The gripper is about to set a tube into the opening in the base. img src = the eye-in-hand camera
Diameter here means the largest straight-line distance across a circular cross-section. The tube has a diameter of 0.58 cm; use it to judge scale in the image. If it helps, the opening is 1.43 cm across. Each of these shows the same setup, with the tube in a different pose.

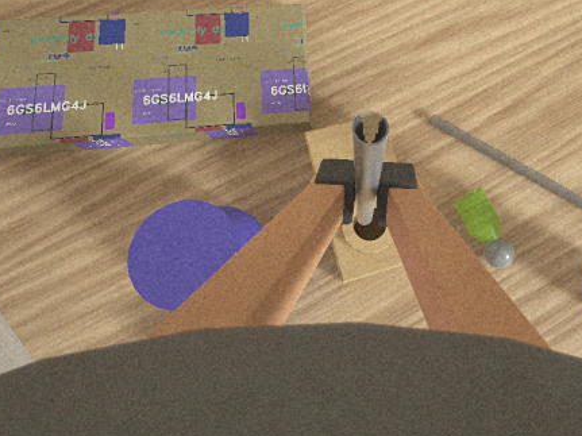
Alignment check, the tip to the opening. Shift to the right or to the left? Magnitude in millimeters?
Right, 2.3 mm
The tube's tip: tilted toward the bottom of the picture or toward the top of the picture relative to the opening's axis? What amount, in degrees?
0°
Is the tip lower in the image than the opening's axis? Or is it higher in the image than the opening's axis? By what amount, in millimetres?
Higher, 0.1 mm
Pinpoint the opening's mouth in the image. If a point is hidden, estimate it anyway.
[369, 223]

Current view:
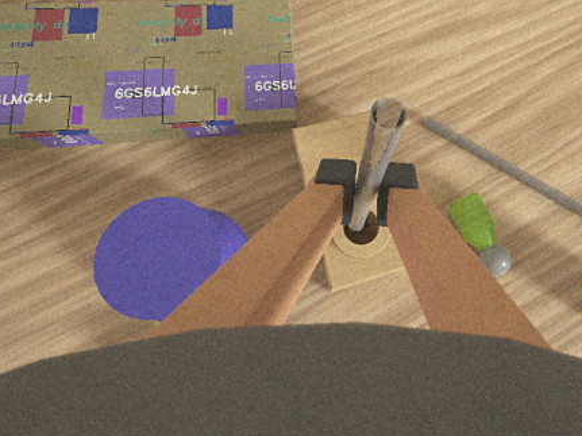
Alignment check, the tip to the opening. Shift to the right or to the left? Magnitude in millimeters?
Right, 2.5 mm
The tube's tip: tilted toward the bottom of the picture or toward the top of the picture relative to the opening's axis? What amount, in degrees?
0°
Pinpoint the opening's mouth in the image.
[361, 226]

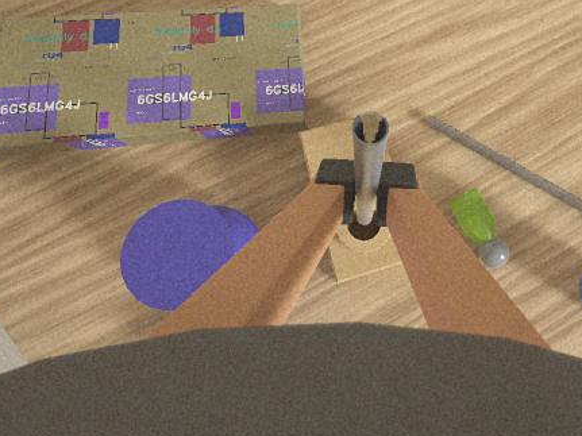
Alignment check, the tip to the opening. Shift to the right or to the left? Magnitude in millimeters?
0.0 mm
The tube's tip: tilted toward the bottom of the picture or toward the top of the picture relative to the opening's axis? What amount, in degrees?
0°
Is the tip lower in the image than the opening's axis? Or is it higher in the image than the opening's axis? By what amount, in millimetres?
0.0 mm
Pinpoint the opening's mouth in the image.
[364, 223]

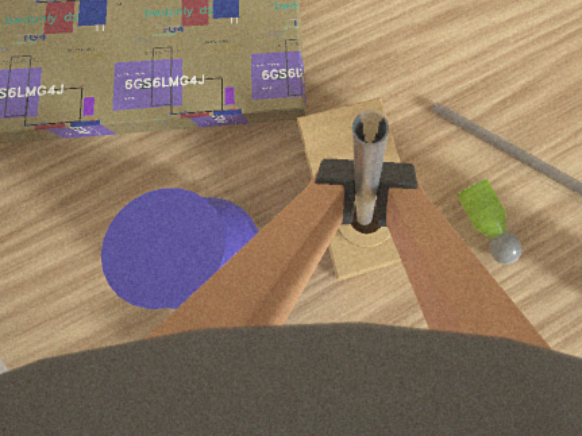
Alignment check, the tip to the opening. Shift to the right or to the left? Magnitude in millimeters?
Right, 1.0 mm
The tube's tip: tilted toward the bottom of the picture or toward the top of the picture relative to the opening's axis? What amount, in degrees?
0°
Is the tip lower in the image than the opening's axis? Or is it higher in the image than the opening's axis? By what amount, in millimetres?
Lower, 1.4 mm
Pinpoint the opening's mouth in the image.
[367, 215]

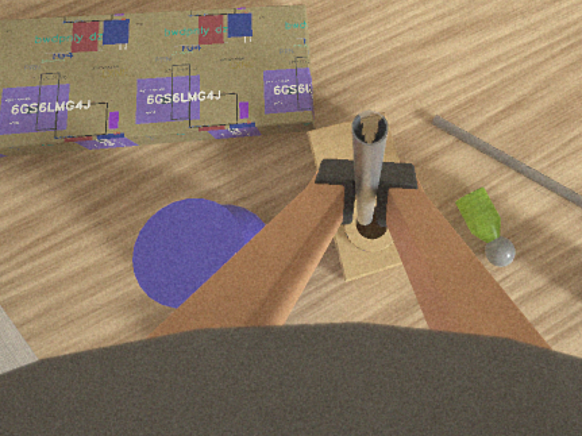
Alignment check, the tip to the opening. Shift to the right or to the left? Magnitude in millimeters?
Right, 3.4 mm
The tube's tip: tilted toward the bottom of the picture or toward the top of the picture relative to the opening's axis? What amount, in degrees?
0°
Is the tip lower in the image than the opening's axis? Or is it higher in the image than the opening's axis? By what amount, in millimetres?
Lower, 0.7 mm
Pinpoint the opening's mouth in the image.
[372, 222]

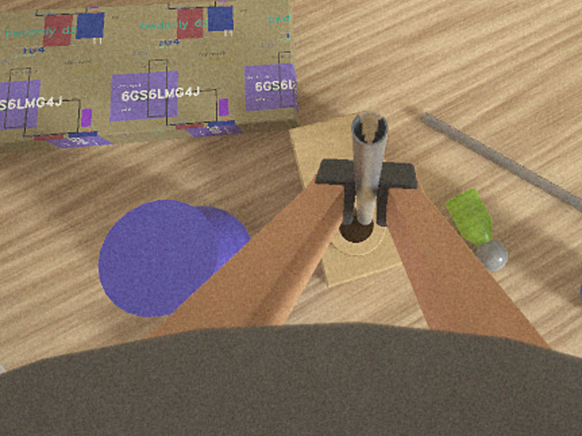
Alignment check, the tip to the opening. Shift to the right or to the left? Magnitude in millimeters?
Left, 3.3 mm
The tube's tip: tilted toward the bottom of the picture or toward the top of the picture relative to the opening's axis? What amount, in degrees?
0°
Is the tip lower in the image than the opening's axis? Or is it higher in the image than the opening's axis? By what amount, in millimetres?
Higher, 1.6 mm
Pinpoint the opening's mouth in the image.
[356, 224]

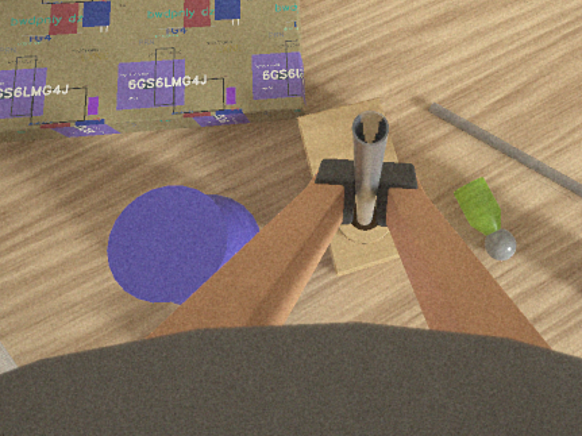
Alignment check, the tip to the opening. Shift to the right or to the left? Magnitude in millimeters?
Right, 0.3 mm
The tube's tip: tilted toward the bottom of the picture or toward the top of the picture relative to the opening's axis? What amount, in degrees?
0°
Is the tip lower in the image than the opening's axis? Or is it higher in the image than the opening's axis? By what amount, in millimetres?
Lower, 3.1 mm
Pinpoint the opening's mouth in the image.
[365, 212]
